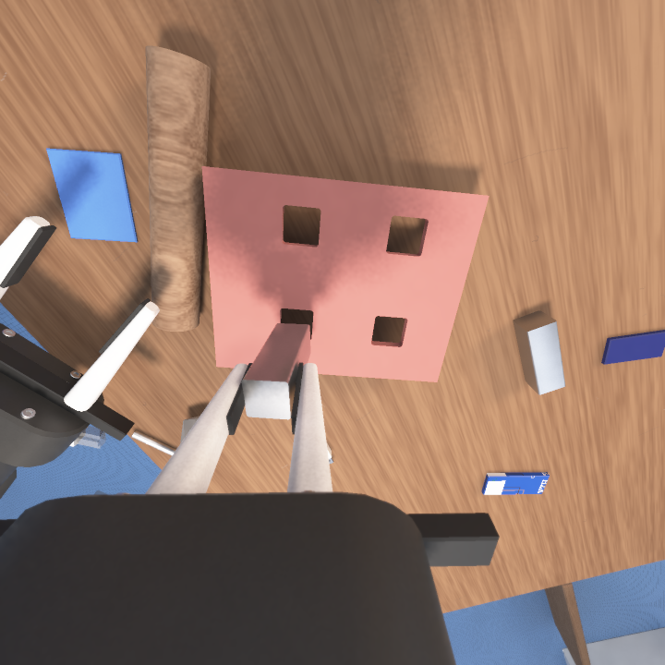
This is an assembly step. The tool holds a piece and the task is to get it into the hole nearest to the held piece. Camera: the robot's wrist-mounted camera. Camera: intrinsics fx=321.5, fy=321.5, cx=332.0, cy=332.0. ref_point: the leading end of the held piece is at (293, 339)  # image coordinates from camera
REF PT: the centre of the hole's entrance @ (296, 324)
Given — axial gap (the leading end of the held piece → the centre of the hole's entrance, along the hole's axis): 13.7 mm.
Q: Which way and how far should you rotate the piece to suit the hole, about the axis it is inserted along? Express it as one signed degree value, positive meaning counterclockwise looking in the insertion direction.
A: -5°
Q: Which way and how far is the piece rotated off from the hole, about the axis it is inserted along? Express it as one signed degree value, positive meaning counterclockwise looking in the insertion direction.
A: +5°
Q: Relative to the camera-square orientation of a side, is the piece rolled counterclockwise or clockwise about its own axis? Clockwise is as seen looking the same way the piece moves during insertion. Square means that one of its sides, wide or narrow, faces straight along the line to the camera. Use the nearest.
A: counterclockwise
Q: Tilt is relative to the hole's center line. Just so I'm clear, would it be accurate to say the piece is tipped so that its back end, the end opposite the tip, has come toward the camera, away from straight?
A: No
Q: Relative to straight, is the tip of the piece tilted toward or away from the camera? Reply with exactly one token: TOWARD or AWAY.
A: TOWARD
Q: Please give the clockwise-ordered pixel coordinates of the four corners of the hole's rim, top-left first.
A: (280, 308), (313, 310), (311, 340), (279, 338)
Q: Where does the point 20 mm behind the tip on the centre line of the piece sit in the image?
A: (284, 360)
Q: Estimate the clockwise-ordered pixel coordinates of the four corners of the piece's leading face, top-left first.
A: (275, 323), (309, 324), (310, 354), (278, 353)
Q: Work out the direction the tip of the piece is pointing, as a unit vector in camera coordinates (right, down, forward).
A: [0.09, -0.44, 0.89]
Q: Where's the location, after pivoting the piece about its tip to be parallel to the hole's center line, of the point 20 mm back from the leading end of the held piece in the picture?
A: (289, 360)
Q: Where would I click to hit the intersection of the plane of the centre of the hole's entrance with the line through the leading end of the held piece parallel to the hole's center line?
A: (296, 327)
